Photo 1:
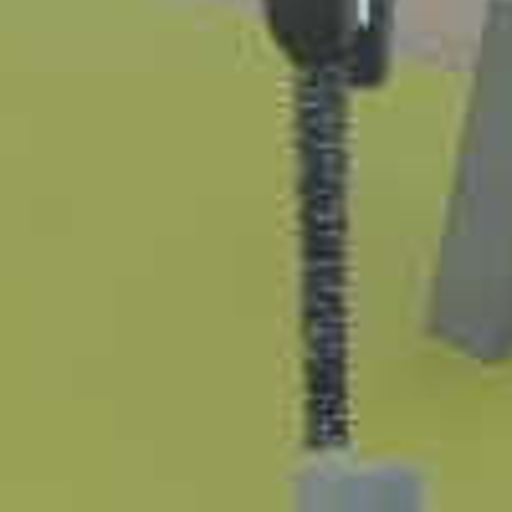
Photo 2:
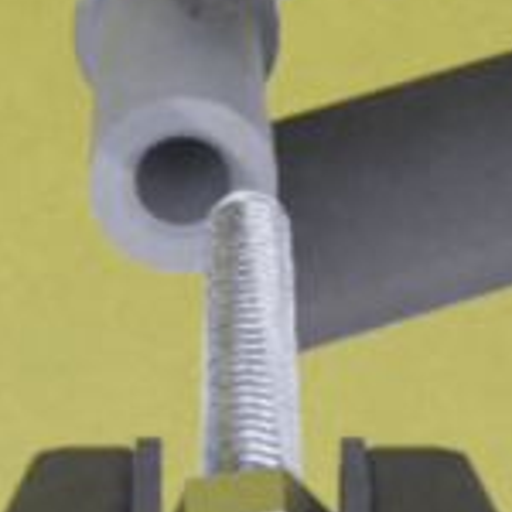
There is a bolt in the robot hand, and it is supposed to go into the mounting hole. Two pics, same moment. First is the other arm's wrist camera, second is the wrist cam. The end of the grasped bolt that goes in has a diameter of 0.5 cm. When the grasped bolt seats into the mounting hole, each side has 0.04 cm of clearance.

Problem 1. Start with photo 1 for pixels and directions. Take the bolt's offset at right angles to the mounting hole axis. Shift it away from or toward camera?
Away
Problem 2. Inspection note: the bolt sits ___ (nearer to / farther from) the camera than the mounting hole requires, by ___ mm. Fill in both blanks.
Nearer to, 3 mm
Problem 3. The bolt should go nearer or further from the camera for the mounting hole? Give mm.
Further, 3 mm.
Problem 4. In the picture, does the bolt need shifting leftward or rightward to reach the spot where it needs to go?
It needs shifting rightward.
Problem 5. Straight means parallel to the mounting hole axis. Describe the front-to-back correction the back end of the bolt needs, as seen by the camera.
Leaning toward the camera
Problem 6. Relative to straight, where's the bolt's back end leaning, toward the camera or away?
It's leaning away from the camera.
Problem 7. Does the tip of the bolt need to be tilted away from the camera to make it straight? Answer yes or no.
yes
